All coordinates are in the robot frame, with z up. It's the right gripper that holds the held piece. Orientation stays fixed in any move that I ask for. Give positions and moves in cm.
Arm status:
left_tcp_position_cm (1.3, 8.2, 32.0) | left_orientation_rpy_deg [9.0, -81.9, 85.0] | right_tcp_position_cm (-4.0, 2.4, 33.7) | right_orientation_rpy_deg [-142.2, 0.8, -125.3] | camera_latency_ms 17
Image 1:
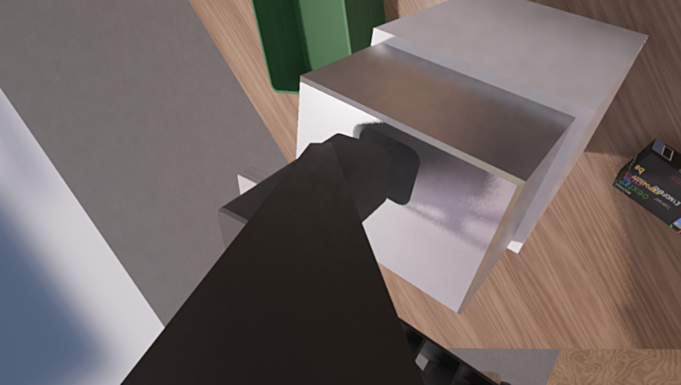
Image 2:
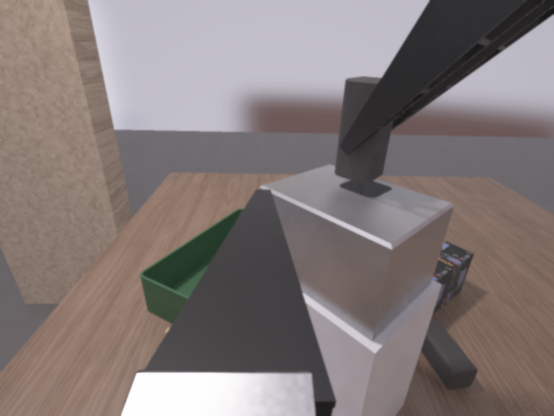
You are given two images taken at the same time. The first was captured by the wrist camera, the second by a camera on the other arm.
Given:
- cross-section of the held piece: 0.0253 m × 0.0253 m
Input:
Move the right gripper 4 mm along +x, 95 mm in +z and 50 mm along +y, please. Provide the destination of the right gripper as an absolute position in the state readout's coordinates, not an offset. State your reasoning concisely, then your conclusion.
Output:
Now at (-4.0, 2.4, 33.7)
Move by (0.4, 5.0, 9.5)
x: -4.0 + 0.4 = -3.6
y: 2.4 + 5.0 = 7.4
z: 33.7 + 9.5 = 43.2
So: (-3.6, 7.4, 43.2)
